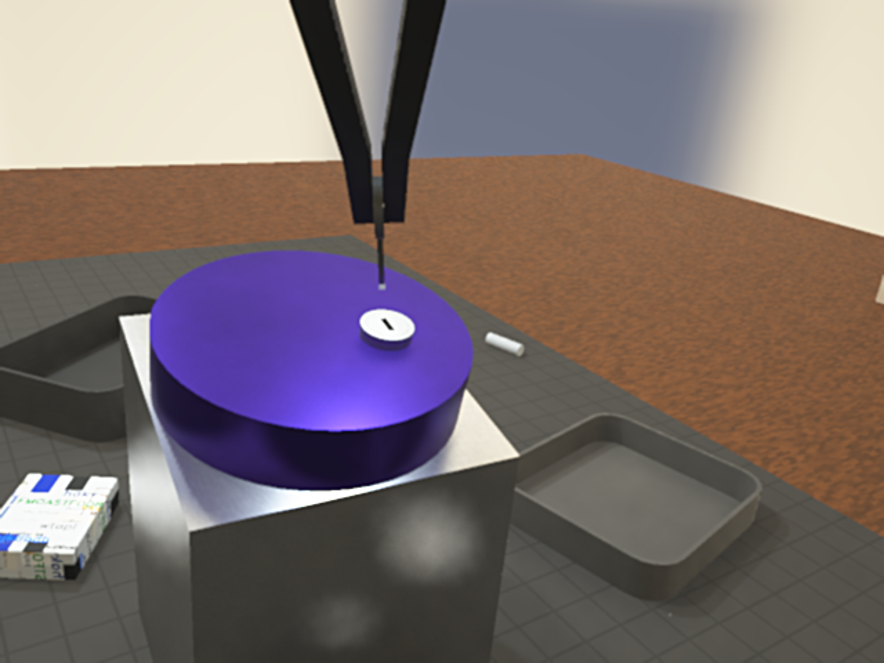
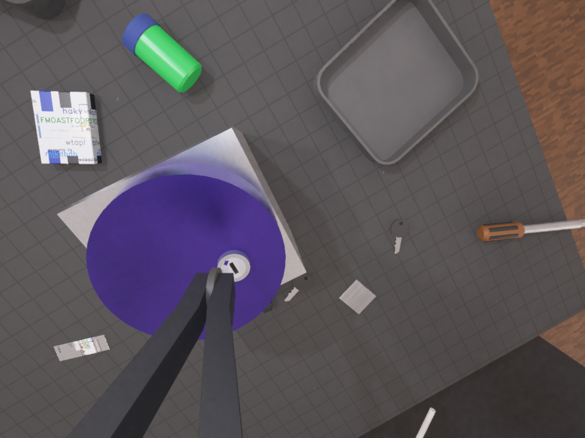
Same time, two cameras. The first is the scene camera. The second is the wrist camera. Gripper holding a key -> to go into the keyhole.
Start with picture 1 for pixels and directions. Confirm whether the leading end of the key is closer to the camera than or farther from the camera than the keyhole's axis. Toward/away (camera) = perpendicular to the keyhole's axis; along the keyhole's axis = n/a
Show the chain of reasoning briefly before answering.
Picture 1: tip at (382, 288), keyhole at (387, 324)
Picture 2: tip at (227, 262), keyhole at (233, 268)
Let g be the gap along the axis, d the offset away from picture 1's camera, and s the offset to the right in picture 1
s ≈ -3.8 mm
In picture 1 it looks 11.8 mm out along the axis: 0.85 g + 0.53 d = 11.8
In picture 2 it looks -3.1 mm out along the axis: 0.52 g - 0.85 d + 0.05 s = -3.1
Solving: g = 8.5 mm, d = 8.6 mm
Answer: Farther
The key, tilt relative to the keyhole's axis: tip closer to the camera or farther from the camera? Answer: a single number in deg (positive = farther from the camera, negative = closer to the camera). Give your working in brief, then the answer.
If it were straight, the key would be seen about 61° from end-on
It's seen about 66° from end-on
Its tail end leans 66 - 61 = 5° farther from the camera, so its tip points closer to the camera
Answer: -5
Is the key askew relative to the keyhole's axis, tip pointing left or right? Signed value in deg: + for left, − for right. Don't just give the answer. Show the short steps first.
Tip at (382, 288)
30 mm back along its center line: (378, 203)
If it were straight, that would be at (395, 207)
The difference has a component of 17.9 px left
At about 3.12 px/mm, that's 17.9 / 3.12 = 5.7 mm
Its tail end leans asin(5.7 / 30) = 11° that way, so its tip points right
Answer: -11
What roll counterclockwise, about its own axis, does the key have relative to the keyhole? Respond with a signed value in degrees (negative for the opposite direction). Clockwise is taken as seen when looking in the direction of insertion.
-25
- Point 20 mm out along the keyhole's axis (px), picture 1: (396, 272)
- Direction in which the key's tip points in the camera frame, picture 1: [0.01, 0.89, 0.46]
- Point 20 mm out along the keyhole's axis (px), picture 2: (234, 288)
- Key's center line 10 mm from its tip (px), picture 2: (223, 271)
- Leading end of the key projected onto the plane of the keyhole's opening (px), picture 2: (227, 254)
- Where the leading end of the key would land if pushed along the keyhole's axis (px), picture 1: (378, 309)
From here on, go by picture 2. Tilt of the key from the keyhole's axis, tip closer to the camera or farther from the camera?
Farther
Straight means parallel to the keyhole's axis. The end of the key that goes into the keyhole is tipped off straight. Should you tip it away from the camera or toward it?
toward
